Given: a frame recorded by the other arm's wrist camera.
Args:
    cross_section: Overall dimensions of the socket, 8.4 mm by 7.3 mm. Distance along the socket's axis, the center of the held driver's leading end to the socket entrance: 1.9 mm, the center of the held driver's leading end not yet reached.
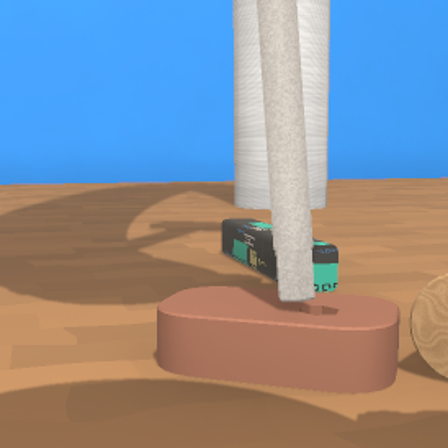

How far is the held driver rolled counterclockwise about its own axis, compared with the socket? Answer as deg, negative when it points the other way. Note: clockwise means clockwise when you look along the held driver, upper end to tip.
+17.9
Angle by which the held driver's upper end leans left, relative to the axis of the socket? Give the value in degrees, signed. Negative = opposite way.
+4.7
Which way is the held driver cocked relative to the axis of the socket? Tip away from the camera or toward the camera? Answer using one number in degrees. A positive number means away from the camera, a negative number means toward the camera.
-4.1
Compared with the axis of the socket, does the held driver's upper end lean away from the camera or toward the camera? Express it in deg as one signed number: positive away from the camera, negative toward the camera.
+4.1
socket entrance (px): [318, 310]
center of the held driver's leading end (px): [296, 299]
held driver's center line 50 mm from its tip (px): [279, 40]
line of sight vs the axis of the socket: 76.6°
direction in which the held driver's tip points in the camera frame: [0.07, 1.00, 0.04]
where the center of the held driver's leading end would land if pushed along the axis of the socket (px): [296, 308]
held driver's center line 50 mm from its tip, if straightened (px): [300, 35]
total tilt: 6.3°
